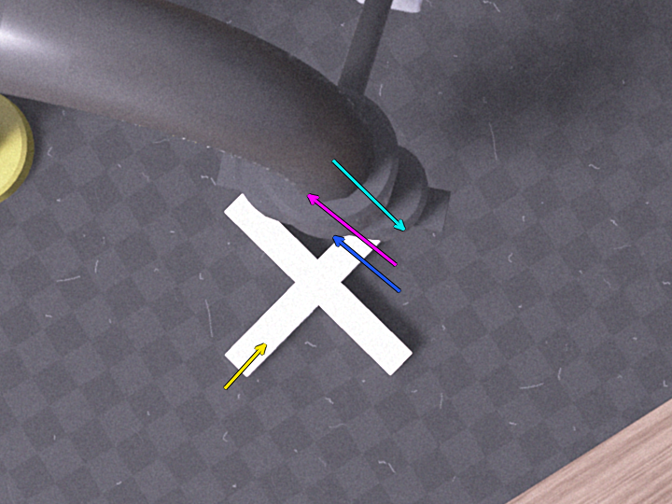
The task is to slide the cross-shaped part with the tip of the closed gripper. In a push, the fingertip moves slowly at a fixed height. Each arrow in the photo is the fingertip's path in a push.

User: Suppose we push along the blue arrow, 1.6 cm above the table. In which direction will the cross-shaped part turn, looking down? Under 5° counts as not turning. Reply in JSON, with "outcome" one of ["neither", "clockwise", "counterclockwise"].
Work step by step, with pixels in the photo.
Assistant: The push goes from (399, 290) to (334, 237).
In the photo, it goes mostly left.
The center of mass is at (318, 282).
The push's line passes above the center of mass.
Pushing left, above the center of mass, turns it counterclockwise.
Answer: {"outcome": "counterclockwise"}
